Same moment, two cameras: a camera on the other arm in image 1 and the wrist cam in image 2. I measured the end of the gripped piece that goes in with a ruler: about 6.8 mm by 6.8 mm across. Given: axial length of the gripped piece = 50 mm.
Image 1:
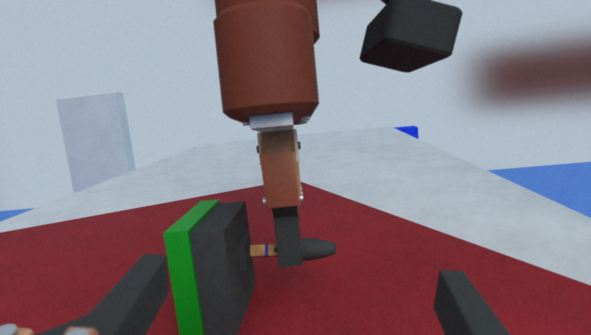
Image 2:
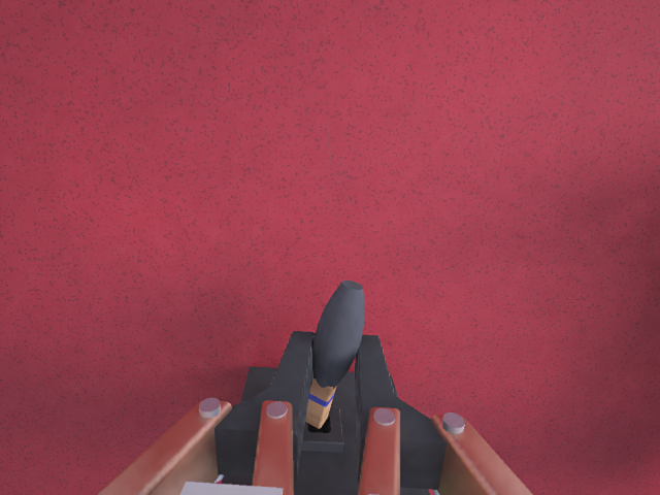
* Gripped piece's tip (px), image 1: [251, 251]
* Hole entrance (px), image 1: [247, 252]
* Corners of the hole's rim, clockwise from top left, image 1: [248, 244], [249, 256], [247, 261], [245, 248]
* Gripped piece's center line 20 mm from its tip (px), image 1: [284, 250]
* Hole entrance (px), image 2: [319, 423]
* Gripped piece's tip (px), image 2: [314, 418]
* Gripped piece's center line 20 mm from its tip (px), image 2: [328, 368]
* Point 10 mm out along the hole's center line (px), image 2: [322, 399]
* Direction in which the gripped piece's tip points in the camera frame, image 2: [-0.23, 0.92, 0.31]
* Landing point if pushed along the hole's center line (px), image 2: [314, 423]
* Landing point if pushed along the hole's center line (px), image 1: [248, 251]
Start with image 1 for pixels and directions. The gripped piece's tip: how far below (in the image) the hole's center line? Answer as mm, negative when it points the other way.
-1
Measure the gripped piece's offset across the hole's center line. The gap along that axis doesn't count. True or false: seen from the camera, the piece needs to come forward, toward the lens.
True
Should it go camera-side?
Yes.
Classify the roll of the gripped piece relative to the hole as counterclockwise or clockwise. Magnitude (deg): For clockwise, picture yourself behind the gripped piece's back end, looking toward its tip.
27 degrees clockwise
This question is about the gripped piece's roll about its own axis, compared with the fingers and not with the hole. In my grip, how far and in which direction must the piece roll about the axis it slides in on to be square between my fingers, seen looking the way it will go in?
21° counterclockwise
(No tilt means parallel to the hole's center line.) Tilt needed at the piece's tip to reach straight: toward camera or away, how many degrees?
Toward, 7°
